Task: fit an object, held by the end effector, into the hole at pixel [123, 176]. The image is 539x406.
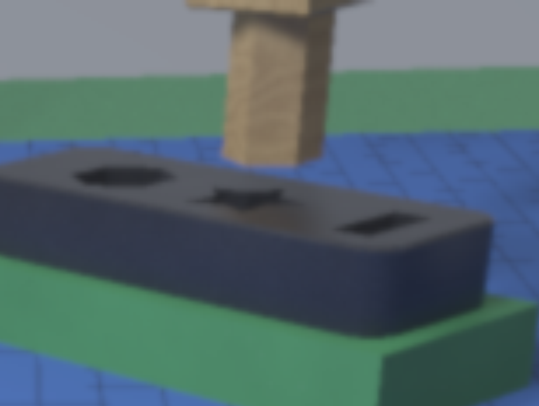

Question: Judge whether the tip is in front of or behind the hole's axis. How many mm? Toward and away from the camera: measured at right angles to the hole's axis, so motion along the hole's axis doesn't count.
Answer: Unclear from this view: probably between 11.0 mm in front and 9.0 mm behind. I'd look again from closer, or from another side.

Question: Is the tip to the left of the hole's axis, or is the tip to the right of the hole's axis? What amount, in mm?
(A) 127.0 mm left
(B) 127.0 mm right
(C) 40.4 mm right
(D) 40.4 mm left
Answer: C

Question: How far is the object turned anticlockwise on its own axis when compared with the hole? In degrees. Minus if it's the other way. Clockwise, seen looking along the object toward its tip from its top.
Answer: 6.2

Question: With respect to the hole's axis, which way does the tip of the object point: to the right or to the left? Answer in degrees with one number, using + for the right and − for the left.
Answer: 0.0

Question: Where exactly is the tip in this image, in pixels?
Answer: [272, 157]

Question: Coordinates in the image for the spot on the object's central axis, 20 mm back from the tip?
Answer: [278, 82]

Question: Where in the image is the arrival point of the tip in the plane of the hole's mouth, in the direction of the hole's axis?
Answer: [270, 181]

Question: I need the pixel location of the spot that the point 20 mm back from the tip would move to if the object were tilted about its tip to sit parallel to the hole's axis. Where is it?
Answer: [278, 82]
